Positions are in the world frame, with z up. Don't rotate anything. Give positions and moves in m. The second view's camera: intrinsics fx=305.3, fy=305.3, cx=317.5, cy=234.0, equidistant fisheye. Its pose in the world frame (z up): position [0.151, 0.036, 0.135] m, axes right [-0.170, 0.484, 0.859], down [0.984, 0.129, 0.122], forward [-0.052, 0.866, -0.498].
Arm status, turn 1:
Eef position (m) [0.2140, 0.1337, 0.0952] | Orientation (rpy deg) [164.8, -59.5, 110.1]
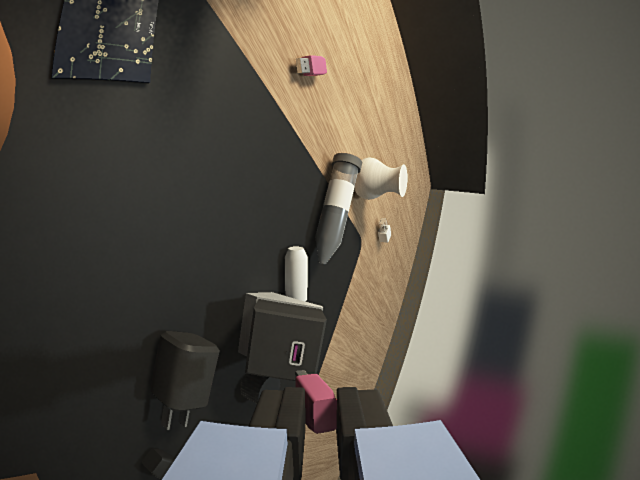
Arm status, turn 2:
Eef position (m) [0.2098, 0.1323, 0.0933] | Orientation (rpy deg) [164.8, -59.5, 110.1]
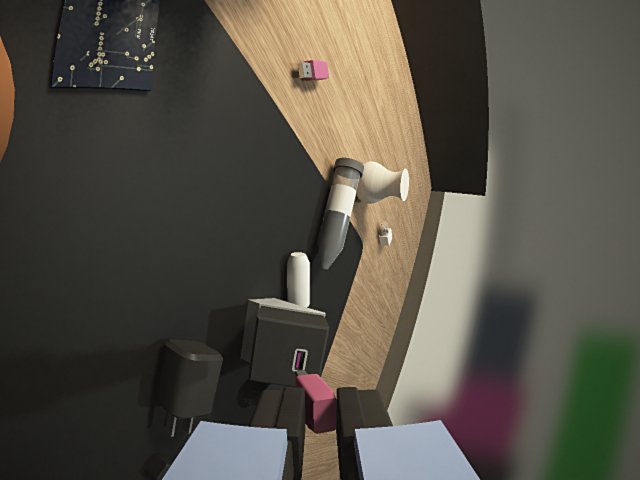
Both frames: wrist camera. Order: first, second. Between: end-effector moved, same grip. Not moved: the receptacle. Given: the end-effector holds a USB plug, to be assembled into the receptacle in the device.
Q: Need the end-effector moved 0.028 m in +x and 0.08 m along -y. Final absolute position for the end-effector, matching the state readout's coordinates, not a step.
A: [0.2378, 0.0523, 0.0933]
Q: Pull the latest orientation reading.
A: [164.8, -59.5, 110.1]
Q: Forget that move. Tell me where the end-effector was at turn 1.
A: [0.2140, 0.1337, 0.0952]
